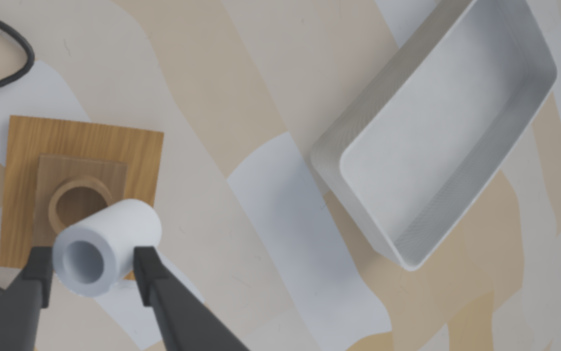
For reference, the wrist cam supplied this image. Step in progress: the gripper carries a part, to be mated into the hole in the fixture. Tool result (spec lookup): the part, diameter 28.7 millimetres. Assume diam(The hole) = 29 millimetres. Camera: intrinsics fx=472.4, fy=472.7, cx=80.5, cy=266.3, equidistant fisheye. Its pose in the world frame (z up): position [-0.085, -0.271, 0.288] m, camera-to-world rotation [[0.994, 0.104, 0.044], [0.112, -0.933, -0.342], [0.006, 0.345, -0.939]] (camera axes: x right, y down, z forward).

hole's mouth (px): (81, 212)
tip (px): (132, 228)
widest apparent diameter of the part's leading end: 60 px
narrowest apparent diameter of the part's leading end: 54 px
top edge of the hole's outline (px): (81, 186)
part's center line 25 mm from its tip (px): (112, 242)
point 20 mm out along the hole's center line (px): (81, 222)
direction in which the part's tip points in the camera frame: [0.44, -0.30, 0.85]
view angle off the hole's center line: 13.6°

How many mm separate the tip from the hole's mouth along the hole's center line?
Can't tell exactly when looking along the axis: probably 14 to 41 mm. A side view would help.
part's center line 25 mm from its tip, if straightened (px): (139, 244)
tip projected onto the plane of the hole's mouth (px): (126, 212)

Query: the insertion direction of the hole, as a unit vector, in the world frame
[0.00, 0.00, -1.00]

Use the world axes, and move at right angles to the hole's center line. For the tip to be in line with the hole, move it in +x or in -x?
-x

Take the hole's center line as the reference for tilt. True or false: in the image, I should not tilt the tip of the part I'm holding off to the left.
False

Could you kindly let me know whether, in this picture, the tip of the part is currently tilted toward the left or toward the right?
The tip is tilted toward the right.

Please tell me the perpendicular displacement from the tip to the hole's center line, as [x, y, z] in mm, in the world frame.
[-23.9, -2.7, 0.0]
